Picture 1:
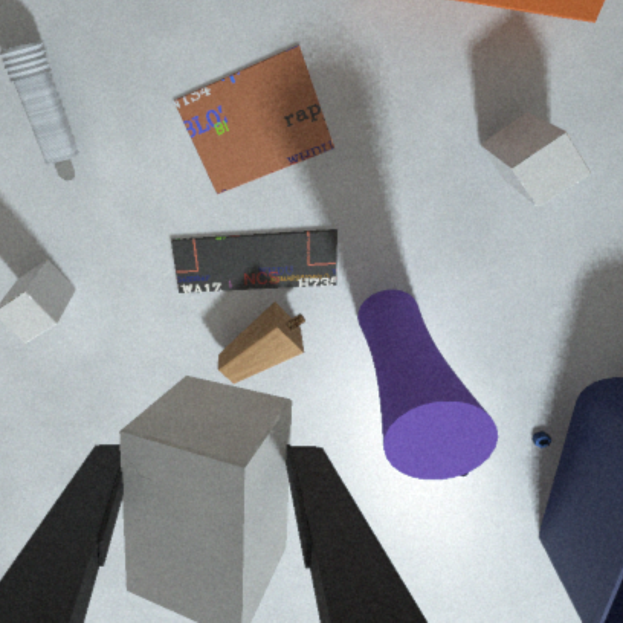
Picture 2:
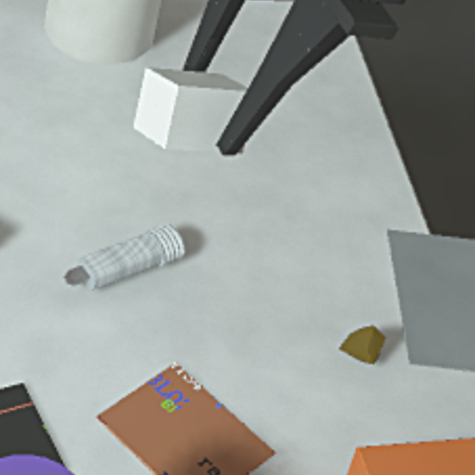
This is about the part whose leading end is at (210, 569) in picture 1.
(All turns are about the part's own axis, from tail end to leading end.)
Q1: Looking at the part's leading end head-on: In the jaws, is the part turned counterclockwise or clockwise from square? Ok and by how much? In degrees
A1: 25 degrees counterclockwise
